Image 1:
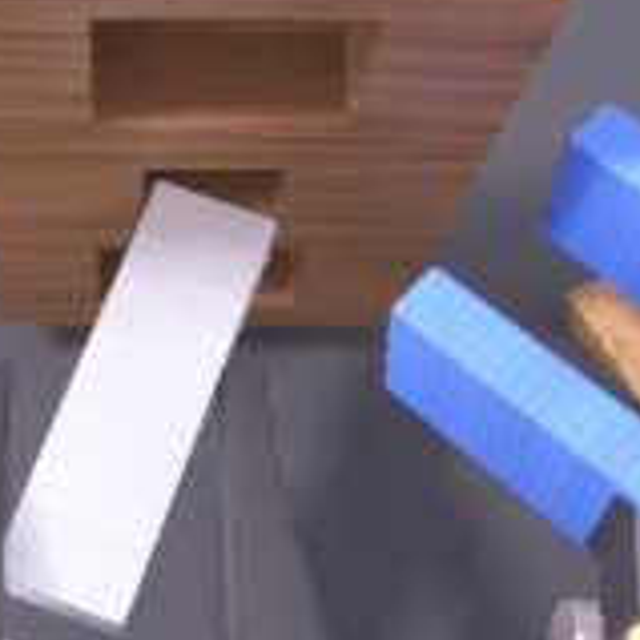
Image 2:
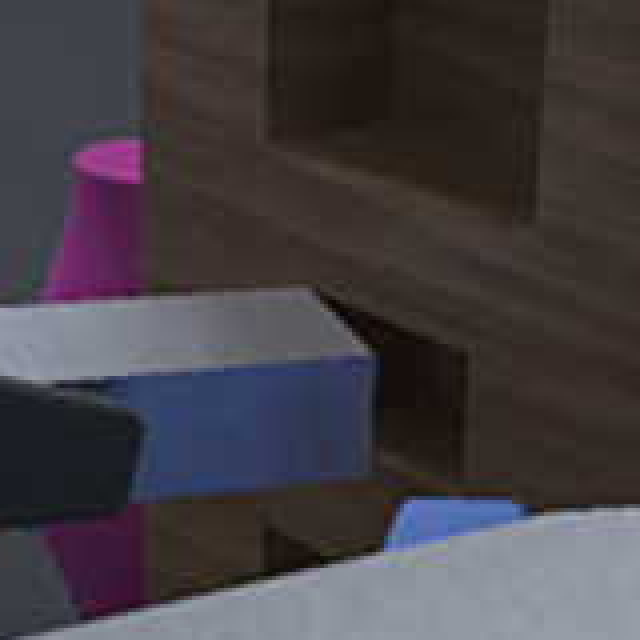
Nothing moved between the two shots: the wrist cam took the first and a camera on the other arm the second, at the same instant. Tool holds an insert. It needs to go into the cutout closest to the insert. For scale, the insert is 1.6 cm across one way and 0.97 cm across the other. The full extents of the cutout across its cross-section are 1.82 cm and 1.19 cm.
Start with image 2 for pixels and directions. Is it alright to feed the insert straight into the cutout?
No. Swing the insert's rear end 9.3 degrees toward the bottom of the picture and 19.0 degrees toward the viewer, pivoting on its leading end. Move the insert 2 mm toward the bottom of the picture and 1 mm away from the viewer. Then slide it straight in.

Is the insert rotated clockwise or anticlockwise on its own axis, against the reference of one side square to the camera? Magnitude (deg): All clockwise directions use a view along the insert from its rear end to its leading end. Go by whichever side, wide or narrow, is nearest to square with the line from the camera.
21.4 degrees clockwise
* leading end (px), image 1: (214, 219)
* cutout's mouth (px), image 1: (211, 192)
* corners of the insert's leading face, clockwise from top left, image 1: (158, 180), (277, 221), (268, 256), (155, 216)
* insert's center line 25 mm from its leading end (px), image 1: (146, 387)
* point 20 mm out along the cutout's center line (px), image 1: (214, 331)
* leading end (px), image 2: (337, 379)
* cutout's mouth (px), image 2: (386, 392)
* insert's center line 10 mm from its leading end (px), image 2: (209, 390)
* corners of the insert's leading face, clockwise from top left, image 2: (305, 287), (374, 354), (370, 476), (303, 402)
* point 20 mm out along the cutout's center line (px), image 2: (178, 449)
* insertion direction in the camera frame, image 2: [0.69, -0.24, 0.68]
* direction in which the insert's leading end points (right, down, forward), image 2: [0.90, -0.11, 0.42]
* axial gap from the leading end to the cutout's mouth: 5 mm
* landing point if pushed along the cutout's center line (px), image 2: (389, 365)
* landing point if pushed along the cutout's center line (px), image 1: (213, 183)
